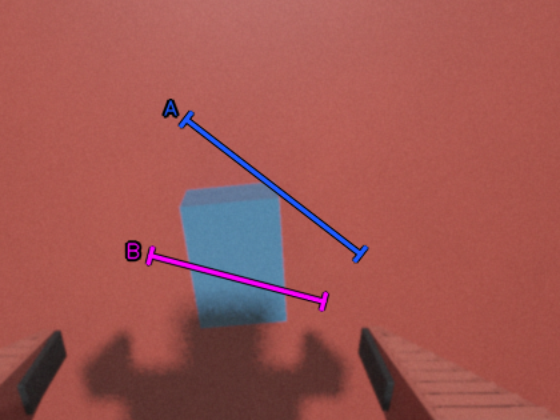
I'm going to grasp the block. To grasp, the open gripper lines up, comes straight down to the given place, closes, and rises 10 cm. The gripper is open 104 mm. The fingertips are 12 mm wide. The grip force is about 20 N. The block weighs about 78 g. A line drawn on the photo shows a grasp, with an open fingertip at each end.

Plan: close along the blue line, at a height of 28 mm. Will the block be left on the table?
Yes
